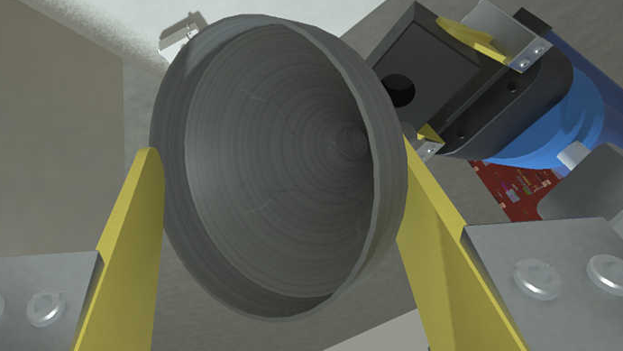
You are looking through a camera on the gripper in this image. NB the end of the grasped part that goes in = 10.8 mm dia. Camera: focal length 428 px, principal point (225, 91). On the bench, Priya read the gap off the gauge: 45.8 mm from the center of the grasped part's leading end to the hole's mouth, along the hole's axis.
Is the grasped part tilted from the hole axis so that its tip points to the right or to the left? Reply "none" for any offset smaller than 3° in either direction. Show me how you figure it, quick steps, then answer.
Tip at (403, 135)
50 mm back along its center line: (314, 150)
If it were straight, that would be at (394, 231)
The difference has a component of 89.4 px to the left
At about 4.79 px/mm, that's 89.4 / 4.79 = 18.7 mm
Its rear end leans asin(18.7 / 50) = 22° that way, so its tip points to the right
Final answer: right

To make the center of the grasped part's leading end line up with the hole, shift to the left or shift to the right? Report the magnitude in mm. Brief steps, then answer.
Tip at (403, 135), hole at (395, 91)
Gap along the axis ≈ 45.8 mm
Pushed straight in, it lands at (407, 89)
Its miss has a component of 11.2 px to the right
Scale that way ≈ 2.66 px/mm
Offset = 11.2 / 2.66 = 4.2 mm
Final answer: left, 4.2 mm

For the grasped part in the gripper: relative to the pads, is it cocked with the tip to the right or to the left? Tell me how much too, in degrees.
right, 39°

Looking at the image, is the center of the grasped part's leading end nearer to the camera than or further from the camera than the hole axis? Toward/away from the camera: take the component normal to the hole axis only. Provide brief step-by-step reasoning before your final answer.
Tip at (403, 135), hole at (395, 91)
Gap along the axis ≈ 45.8 mm
Pushed straight in, it lands at (407, 89)
Its miss has a component of 2.9 px nearer to the camera
Scale that way ≈ 2.34 px/mm
Offset = 2.9 / 2.34 = 1.2 mm
Final answer: nearer

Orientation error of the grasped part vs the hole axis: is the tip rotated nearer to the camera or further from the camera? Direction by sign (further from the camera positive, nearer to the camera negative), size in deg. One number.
16
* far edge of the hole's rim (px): (393, 107)
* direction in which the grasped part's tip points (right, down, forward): [0.70, 0.01, 0.71]
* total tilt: 27°
